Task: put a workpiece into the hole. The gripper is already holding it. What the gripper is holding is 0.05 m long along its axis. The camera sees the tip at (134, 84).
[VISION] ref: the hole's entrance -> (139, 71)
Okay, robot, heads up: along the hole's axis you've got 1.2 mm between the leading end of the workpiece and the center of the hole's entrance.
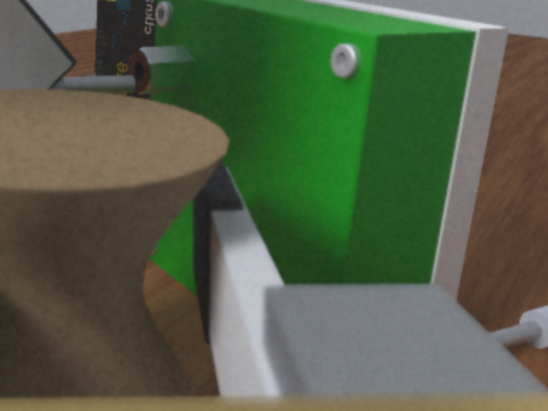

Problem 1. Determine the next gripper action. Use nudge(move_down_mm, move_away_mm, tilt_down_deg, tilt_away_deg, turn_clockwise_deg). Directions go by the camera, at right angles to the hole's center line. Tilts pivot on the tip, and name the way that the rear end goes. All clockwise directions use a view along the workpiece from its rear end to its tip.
nudge(-2.9, -0.5, 2, -8, 0)
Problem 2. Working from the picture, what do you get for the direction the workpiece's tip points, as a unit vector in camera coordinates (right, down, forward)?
[0.92, -0.06, 0.39]
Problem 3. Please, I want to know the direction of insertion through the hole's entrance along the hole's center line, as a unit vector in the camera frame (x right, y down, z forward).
[0.85, -0.10, 0.51]
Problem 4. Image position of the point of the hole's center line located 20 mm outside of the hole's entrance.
(59, 75)
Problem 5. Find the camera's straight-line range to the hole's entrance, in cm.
17.7 cm
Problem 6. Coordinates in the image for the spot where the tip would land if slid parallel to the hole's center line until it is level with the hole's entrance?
(139, 83)
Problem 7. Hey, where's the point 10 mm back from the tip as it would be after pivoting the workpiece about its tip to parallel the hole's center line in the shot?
(95, 86)
